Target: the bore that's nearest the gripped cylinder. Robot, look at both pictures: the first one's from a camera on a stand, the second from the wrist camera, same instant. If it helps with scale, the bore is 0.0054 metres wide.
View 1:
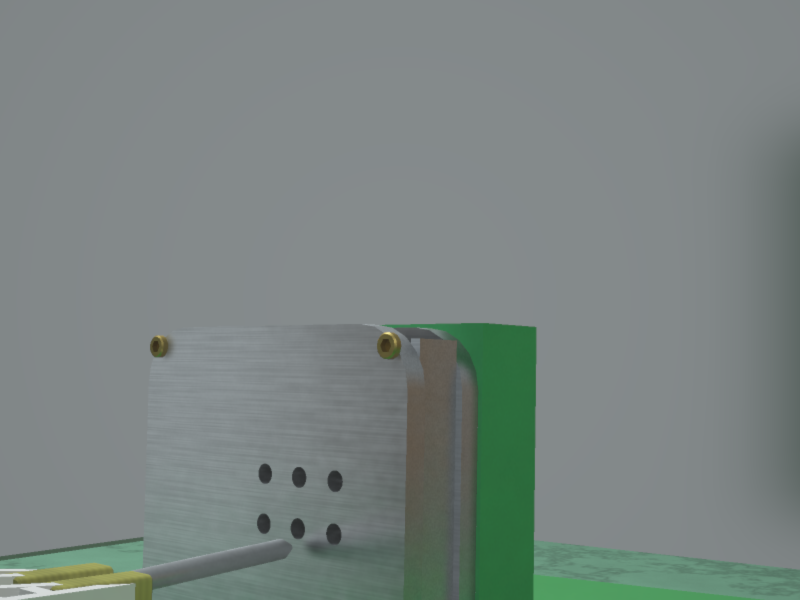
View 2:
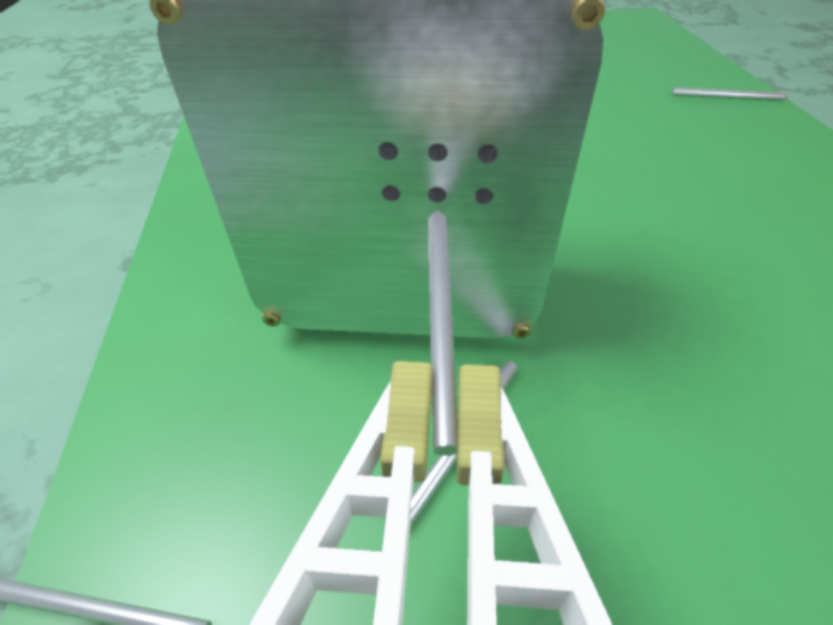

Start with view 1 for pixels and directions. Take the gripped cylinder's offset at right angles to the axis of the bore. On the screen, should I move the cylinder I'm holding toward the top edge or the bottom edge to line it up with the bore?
top
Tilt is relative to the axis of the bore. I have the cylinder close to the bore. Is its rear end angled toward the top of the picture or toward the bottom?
Bottom
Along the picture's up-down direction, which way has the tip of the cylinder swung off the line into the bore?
Upward
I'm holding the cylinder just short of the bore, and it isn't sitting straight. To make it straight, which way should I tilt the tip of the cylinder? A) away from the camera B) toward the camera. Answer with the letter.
B
